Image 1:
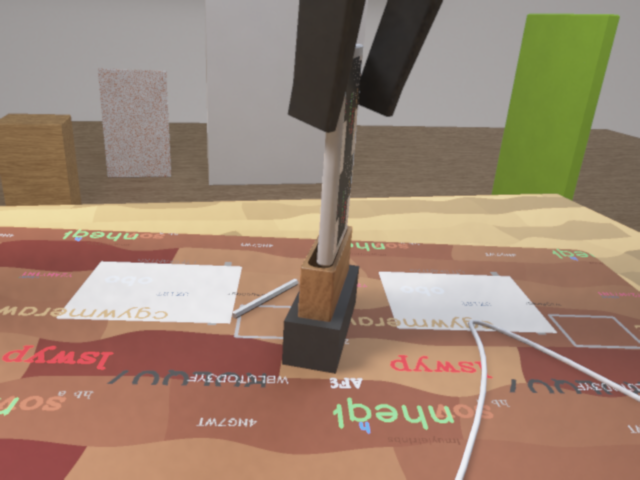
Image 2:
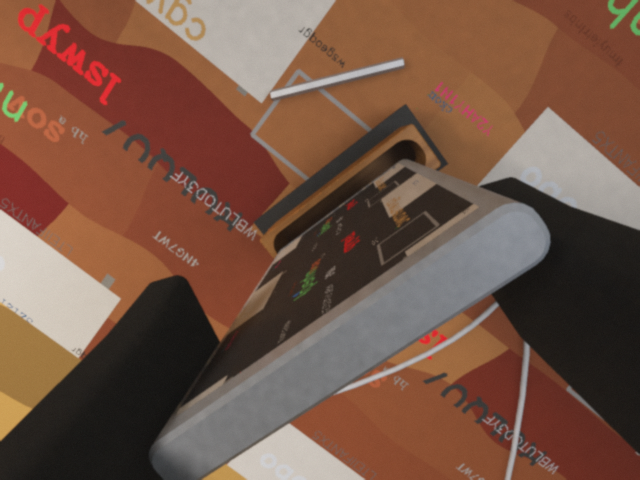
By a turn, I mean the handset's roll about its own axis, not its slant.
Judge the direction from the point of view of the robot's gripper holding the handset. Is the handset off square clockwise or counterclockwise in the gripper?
counterclockwise
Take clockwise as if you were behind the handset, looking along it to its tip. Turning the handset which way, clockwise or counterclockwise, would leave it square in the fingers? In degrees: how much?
clockwise, 20°
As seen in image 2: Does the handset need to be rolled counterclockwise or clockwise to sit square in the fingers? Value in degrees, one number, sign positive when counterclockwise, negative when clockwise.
-20
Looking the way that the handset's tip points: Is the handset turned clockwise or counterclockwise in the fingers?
counterclockwise
